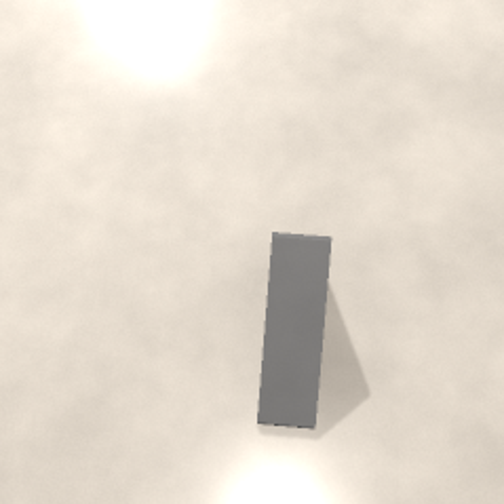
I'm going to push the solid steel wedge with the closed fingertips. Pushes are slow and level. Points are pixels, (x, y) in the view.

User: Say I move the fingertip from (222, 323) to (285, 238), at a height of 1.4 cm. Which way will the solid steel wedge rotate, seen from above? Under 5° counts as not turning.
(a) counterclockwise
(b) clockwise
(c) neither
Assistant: b
